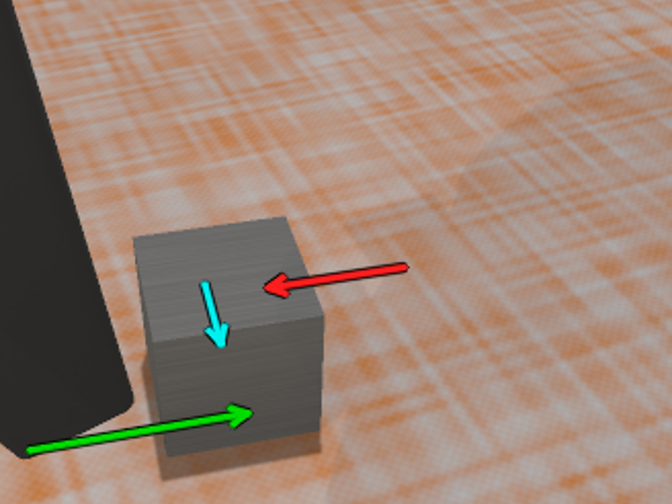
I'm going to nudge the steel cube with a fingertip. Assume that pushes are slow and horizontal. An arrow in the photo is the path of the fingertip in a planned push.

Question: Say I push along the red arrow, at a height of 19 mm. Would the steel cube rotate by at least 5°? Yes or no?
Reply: Yes
